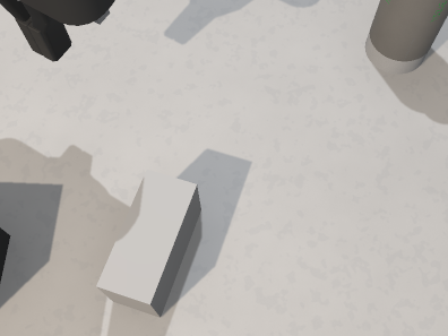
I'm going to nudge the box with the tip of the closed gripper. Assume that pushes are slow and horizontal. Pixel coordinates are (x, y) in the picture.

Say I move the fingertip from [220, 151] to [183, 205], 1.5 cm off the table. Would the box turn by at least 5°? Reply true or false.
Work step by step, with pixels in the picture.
In the picture, it goes mostly down.
The center of mass is at [153, 244].
The push's line passes through the center of mass.
Pushing down, through the center of mass, slides it with almost no turn.
Answer: false
